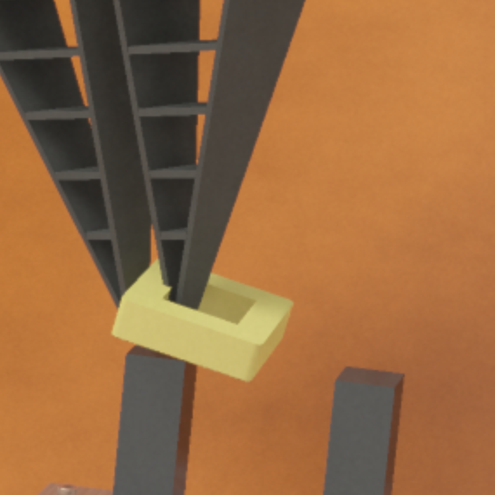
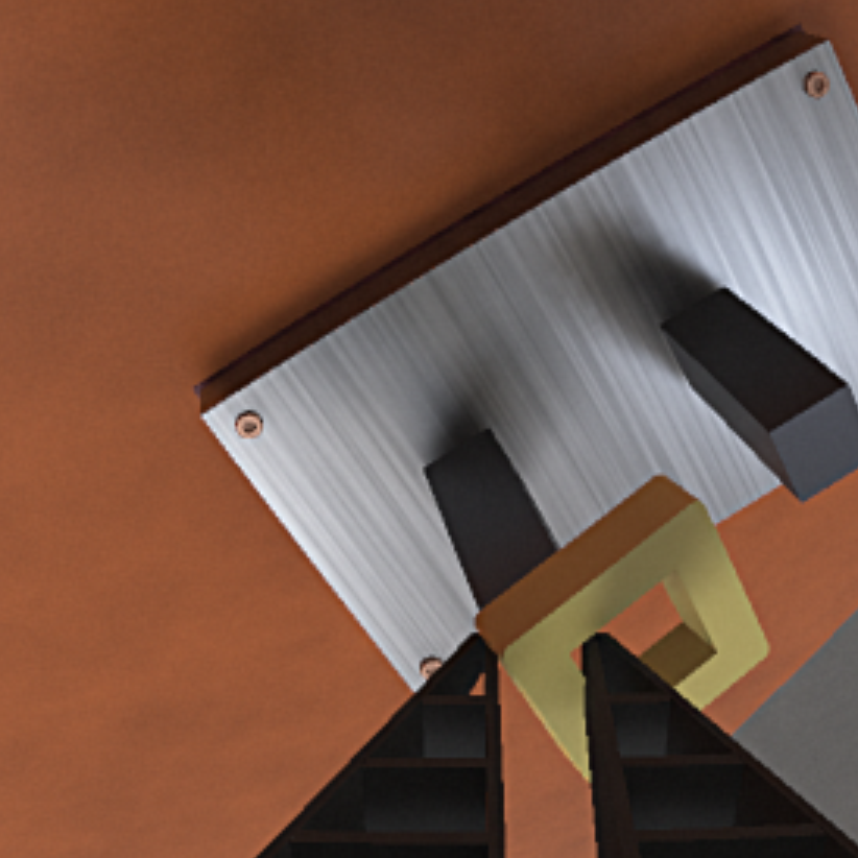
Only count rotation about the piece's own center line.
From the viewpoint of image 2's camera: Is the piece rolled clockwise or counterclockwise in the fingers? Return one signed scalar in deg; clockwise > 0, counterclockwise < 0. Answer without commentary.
-29
